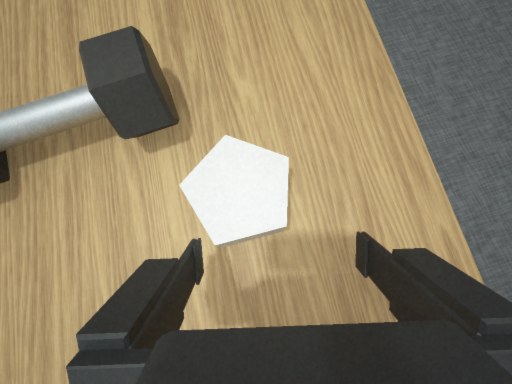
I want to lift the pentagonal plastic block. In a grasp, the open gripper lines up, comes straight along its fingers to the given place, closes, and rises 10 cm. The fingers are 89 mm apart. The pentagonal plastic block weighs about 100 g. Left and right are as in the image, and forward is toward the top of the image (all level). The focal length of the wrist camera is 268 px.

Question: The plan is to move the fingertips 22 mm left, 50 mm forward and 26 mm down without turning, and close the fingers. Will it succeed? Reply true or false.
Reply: true

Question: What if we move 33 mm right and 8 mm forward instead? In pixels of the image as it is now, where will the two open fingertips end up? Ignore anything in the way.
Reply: [258, 241] and [410, 234]
